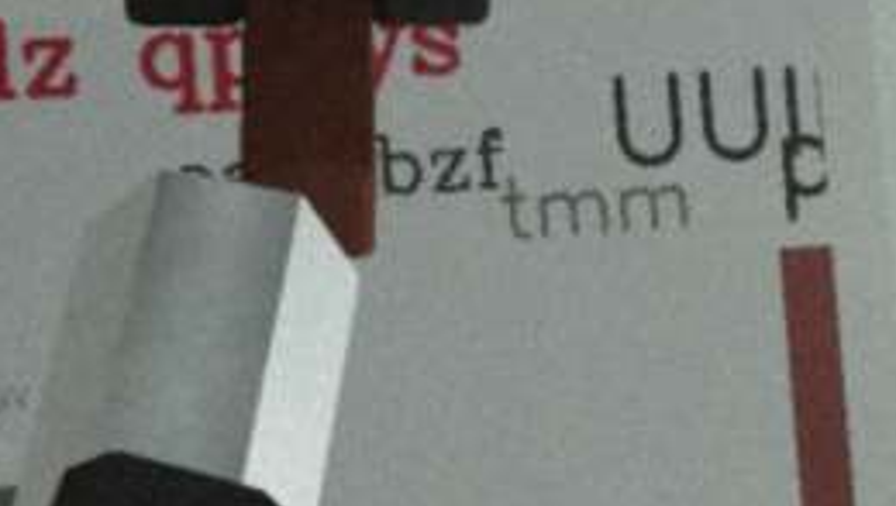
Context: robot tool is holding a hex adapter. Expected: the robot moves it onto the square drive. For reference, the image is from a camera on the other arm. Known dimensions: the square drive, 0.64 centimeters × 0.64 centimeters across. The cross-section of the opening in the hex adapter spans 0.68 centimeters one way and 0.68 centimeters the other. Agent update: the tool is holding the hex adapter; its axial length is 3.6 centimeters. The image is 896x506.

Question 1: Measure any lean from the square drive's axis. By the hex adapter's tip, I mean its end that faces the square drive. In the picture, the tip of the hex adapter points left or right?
right
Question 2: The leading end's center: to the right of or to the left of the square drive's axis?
Left
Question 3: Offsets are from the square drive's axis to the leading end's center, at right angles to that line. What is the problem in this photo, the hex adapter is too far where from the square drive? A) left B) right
A
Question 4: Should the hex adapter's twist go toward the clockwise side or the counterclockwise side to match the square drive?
counterclockwise
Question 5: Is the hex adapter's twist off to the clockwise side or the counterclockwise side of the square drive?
clockwise
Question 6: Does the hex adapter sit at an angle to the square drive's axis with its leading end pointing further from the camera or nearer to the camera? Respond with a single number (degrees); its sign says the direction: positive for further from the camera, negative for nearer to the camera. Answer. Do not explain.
-7
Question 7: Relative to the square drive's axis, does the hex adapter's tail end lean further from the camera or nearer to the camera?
Further
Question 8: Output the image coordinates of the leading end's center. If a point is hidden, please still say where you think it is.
(224, 245)
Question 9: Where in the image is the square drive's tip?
(308, 221)
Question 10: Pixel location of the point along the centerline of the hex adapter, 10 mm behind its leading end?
(182, 429)
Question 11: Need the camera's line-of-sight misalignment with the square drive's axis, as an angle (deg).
48
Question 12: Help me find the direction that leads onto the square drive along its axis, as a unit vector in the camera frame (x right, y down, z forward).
[-0.02, -0.72, 0.70]
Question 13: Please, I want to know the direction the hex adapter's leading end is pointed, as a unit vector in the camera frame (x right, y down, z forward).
[0.15, -0.78, 0.60]
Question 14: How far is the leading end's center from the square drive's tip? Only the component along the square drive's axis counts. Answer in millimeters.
1 mm
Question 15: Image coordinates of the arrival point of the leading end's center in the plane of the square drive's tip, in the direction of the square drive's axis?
(224, 224)
